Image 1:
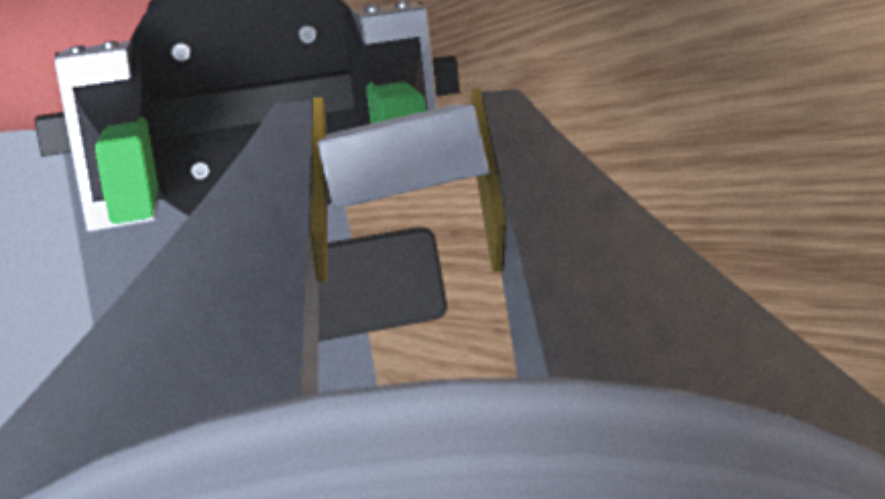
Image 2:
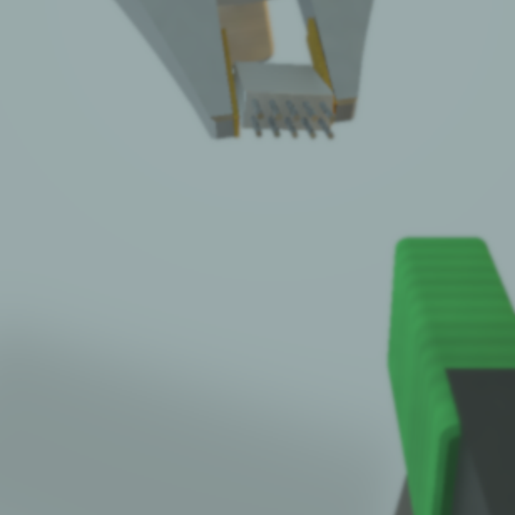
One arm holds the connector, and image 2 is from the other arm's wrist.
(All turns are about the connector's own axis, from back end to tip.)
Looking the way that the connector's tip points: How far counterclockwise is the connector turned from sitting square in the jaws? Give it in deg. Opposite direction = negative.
10
